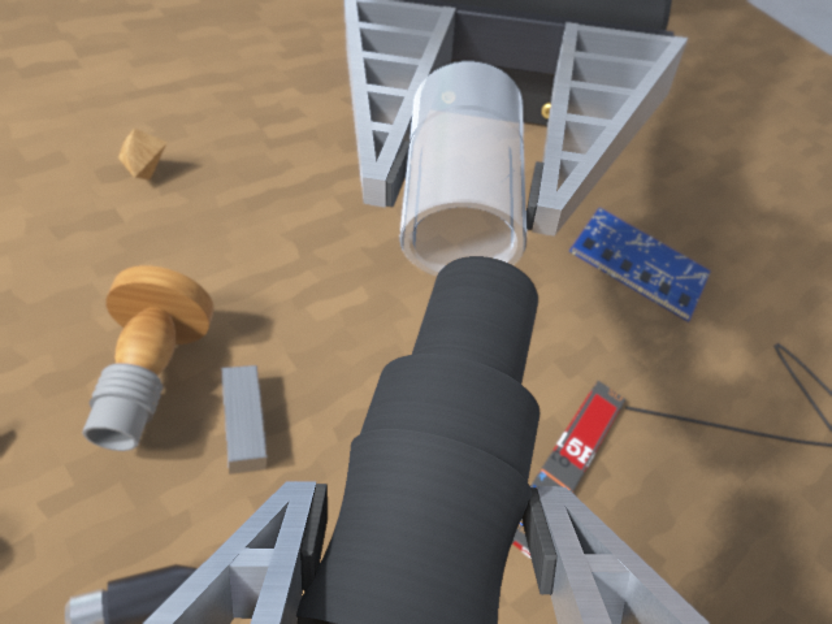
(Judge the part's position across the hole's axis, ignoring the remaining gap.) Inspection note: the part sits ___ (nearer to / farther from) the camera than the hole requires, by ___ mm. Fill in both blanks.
Farther from, 0.7 mm

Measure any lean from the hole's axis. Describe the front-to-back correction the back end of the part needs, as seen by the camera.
Leaning away from the camera

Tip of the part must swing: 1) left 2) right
1

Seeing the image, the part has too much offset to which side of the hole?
The right
